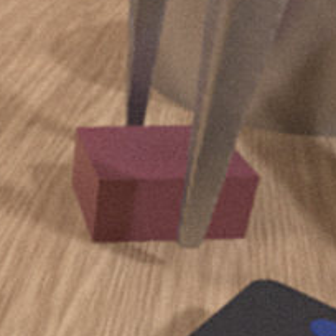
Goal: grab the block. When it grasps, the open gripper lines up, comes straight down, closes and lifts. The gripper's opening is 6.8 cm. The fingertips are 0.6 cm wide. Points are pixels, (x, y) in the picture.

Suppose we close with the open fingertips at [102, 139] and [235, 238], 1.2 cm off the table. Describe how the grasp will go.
It's held firmly, and lifts cleanly.
